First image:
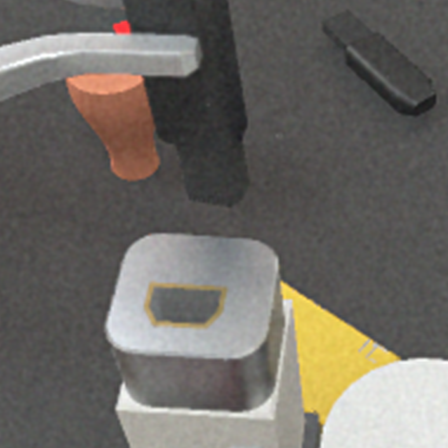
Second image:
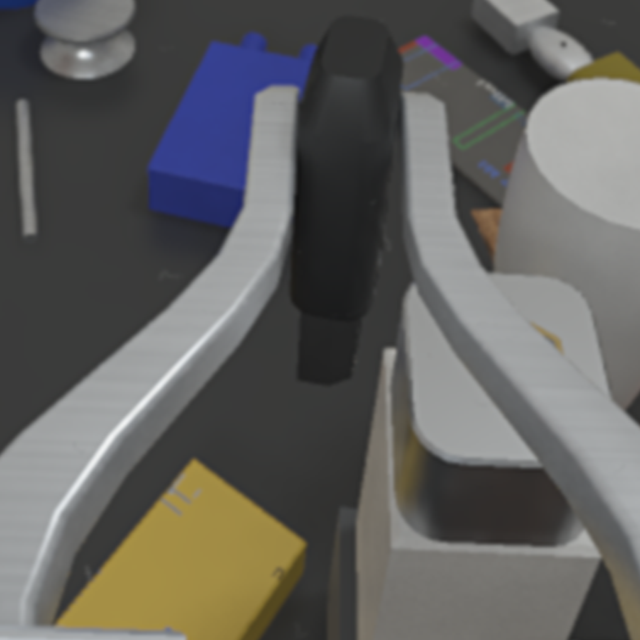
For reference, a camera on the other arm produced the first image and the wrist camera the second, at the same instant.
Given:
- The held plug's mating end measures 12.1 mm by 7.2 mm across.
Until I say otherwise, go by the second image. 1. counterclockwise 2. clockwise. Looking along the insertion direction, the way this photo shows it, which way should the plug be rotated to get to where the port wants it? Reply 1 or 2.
1

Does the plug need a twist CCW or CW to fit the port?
It needs a 9° twist CCW.

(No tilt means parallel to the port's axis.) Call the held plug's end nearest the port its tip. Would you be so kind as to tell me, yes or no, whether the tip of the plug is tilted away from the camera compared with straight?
Yes

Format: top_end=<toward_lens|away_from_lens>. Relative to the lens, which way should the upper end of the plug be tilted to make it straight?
top_end=away_from_lens
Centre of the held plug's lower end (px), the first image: (215, 191)
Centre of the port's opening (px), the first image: (184, 305)
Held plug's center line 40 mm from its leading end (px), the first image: (182, 33)
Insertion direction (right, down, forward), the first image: [-0.06, 0.59, 0.80]
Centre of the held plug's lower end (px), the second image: (330, 346)
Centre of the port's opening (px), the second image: (531, 368)
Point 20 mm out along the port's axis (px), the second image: (558, 273)
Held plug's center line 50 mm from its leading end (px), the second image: (352, 79)
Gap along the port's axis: 0.6 mm
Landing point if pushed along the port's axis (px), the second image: (330, 349)
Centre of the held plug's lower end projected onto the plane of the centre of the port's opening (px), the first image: (216, 193)

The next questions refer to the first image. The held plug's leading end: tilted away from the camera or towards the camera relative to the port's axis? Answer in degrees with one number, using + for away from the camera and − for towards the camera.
-2

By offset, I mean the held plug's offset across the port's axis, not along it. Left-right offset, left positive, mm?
-10.3 mm

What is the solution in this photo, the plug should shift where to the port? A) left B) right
A
